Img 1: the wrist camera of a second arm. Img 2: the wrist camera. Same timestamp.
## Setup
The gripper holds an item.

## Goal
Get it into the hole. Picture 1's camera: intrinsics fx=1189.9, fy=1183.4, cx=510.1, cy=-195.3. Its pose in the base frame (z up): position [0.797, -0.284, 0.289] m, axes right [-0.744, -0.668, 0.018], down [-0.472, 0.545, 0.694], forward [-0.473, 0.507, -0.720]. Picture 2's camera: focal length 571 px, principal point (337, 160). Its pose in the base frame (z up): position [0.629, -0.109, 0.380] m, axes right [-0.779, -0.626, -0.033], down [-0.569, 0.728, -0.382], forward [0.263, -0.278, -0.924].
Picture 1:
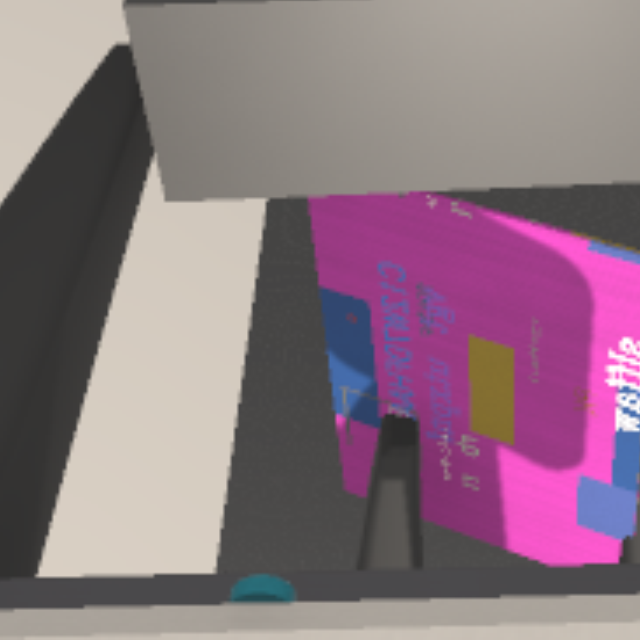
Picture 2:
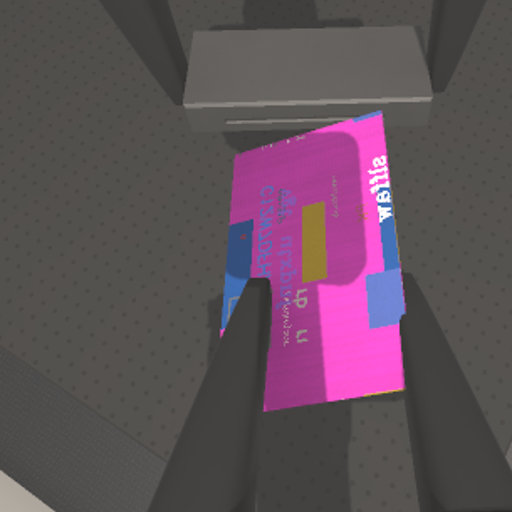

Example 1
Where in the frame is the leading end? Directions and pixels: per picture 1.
(473, 205)
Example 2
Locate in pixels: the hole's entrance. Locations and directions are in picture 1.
(470, 143)
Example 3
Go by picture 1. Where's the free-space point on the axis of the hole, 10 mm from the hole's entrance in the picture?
(470, 190)
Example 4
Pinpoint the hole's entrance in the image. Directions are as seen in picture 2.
(305, 119)
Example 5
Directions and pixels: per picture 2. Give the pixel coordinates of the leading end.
(305, 133)
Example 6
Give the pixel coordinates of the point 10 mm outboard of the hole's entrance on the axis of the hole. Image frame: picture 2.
(305, 142)
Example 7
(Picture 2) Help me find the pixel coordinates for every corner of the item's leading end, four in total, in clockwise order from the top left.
(238, 153), (376, 110), (377, 112), (239, 154)
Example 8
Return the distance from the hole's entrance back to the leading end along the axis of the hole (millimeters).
9 mm
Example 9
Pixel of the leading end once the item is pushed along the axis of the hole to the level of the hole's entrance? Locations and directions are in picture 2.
(305, 112)
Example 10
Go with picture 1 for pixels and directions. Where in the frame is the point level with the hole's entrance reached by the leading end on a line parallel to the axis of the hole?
(473, 162)
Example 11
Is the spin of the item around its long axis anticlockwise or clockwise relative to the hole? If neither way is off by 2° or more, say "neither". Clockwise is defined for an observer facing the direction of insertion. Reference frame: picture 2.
anticlockwise
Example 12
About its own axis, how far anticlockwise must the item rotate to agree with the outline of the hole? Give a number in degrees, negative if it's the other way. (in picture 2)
-23
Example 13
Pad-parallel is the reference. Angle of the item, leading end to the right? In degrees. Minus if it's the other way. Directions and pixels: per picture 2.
-1
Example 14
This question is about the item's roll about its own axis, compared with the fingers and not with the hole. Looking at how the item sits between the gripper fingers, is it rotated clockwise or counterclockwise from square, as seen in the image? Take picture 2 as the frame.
Counterclockwise
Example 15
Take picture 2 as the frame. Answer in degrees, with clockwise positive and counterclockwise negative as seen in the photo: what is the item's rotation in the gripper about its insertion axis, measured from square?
-23°
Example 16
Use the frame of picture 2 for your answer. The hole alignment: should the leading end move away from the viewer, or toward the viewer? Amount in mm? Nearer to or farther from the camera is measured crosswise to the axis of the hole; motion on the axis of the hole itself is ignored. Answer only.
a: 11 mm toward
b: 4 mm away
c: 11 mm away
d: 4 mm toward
b
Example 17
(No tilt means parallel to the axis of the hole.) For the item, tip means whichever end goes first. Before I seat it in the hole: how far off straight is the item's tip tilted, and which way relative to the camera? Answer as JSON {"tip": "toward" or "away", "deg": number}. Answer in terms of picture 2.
{"tip": "away", "deg": 2}
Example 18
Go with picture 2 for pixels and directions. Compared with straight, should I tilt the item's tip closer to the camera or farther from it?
Closer to the camera.
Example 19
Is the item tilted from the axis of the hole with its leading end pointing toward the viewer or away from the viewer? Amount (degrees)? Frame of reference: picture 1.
away, 2°
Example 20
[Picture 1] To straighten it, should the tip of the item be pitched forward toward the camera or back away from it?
The tip should be pitched forward toward the camera.
